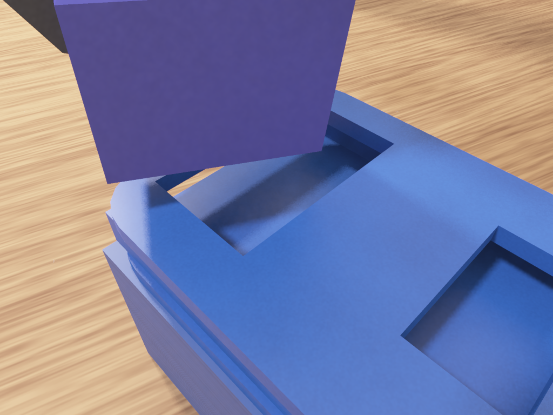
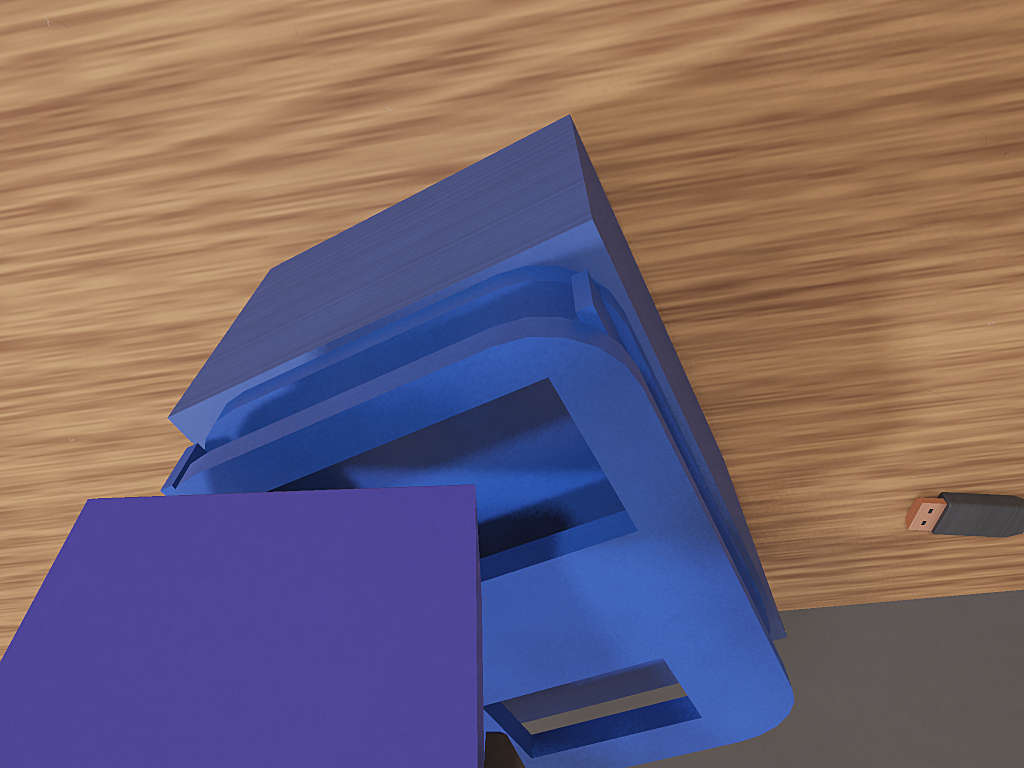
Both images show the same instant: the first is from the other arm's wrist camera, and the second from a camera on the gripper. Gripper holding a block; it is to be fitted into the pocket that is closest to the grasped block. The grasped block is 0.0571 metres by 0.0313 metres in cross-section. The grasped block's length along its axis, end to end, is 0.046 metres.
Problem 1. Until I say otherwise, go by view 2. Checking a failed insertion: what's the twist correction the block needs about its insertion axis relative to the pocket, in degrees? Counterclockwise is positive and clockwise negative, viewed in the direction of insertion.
27°

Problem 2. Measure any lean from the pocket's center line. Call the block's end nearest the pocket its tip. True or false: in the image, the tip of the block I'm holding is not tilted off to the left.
False

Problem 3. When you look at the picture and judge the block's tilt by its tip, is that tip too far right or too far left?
The tip is too far left.

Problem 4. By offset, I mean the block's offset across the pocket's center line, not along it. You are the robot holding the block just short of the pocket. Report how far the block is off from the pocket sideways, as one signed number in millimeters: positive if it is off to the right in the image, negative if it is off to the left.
-20.4 mm

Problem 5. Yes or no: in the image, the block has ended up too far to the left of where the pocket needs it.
Yes

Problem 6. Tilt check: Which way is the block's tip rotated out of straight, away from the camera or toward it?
The tip is rotated 5° toward the camera.
